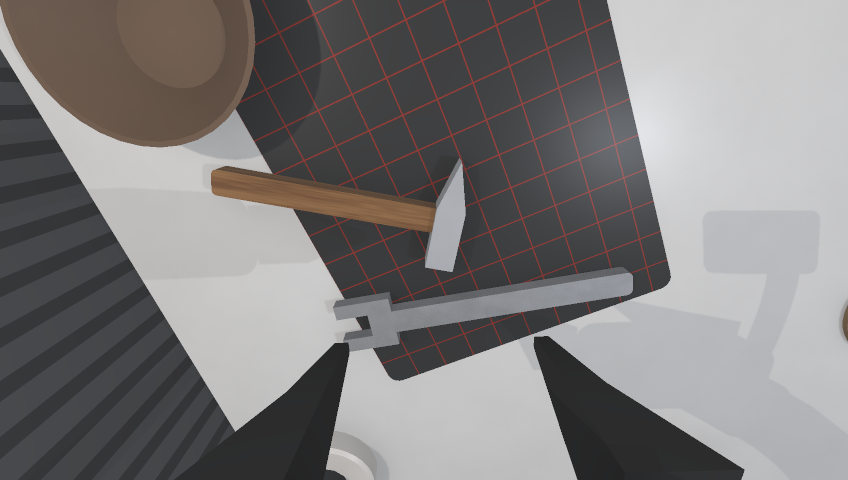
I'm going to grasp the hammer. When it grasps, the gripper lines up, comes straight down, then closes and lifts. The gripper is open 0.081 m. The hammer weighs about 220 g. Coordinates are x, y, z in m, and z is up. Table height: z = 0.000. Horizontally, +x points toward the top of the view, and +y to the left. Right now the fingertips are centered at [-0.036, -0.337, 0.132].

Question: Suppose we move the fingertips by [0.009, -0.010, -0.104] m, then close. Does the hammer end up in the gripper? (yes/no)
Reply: no

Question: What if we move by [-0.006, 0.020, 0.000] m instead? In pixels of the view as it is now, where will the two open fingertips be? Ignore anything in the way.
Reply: [304, 357] and [486, 352]

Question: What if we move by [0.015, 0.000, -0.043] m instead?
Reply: [362, 273] and [514, 268]
